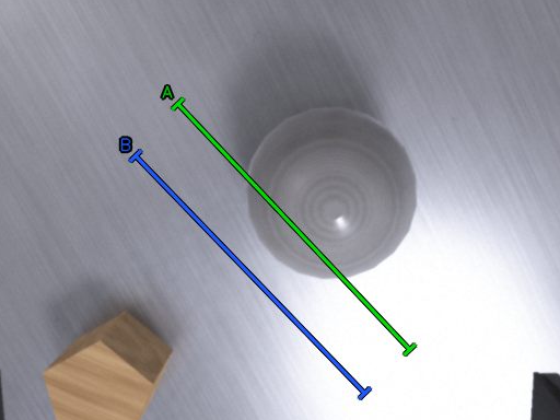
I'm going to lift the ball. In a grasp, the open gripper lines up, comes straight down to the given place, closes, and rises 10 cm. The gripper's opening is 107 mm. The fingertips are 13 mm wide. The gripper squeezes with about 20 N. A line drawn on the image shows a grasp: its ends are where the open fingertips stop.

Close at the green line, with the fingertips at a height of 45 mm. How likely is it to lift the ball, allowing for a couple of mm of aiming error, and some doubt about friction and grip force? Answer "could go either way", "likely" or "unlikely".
unlikely
